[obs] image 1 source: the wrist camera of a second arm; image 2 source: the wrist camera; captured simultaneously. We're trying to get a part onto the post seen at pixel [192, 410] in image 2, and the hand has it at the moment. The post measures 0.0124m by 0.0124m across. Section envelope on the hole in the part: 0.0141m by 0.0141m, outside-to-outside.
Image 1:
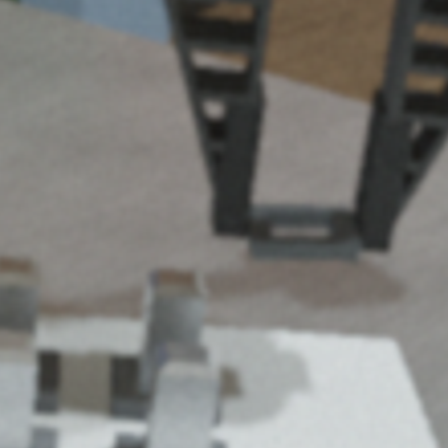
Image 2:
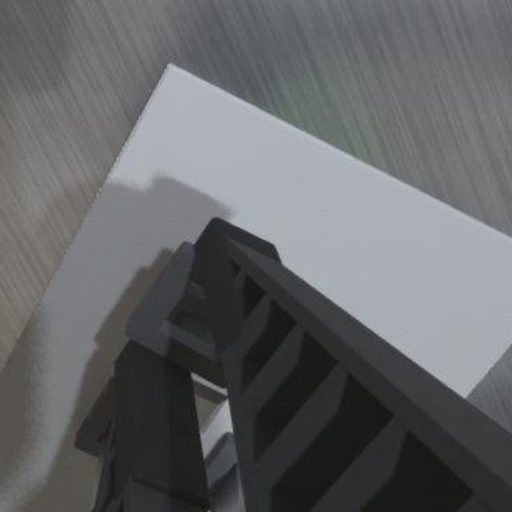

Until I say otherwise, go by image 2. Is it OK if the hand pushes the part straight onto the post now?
Not yet. Tilt the part's rear end 4° to the right and 3° toward the viewer, pivoting on its leading end. Roll it 2° anticlockwise, as seen from its rear end. Move the part 3 mm to the left and 31 mm away from the viewer. Then guide it straight on.
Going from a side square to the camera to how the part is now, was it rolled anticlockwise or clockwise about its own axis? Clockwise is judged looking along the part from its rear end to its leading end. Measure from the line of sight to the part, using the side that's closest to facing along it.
Clockwise
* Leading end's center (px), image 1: (300, 240)
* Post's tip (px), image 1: (177, 277)
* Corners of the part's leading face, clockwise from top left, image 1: (243, 220), (347, 222), (360, 262), (250, 260)
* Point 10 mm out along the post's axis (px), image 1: (182, 236)
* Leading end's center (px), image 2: (205, 309)
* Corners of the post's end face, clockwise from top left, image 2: (185, 389), (217, 405), (200, 430), (168, 415)
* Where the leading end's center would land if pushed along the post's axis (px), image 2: (205, 293)
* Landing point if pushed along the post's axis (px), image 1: (296, 264)
